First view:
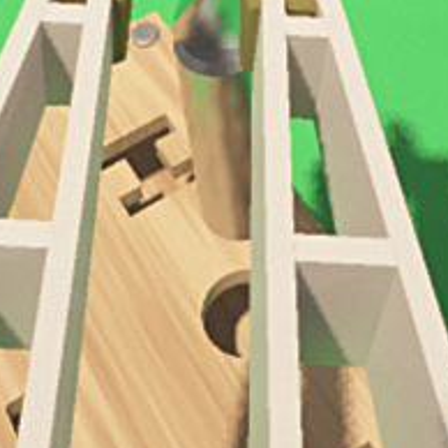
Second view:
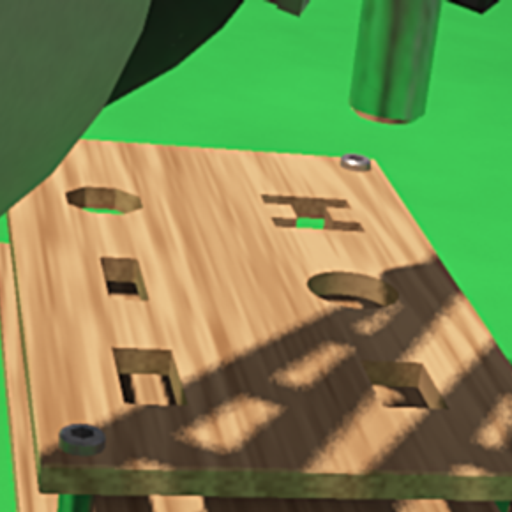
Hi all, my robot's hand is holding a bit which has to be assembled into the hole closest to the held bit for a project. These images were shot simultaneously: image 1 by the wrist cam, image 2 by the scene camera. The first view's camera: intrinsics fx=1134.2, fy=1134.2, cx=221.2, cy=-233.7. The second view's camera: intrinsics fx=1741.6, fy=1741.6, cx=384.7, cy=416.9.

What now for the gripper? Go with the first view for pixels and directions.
It's lined up and straight, so push it straight in.
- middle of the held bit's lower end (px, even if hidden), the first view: (240, 208)
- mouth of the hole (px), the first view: (246, 312)
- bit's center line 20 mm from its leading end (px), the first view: (230, 127)
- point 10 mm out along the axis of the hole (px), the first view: (242, 280)
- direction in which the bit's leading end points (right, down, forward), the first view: [0.09, 0.81, 0.59]
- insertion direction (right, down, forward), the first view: [0.08, 0.81, 0.58]
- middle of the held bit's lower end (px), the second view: (385, 114)
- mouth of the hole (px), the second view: (352, 289)
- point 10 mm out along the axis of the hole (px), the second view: (361, 232)
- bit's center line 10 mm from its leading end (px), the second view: (394, 52)
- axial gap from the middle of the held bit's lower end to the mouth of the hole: 30 mm
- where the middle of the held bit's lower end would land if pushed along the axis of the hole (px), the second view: (358, 291)
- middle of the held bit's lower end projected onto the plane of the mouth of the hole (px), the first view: (252, 312)
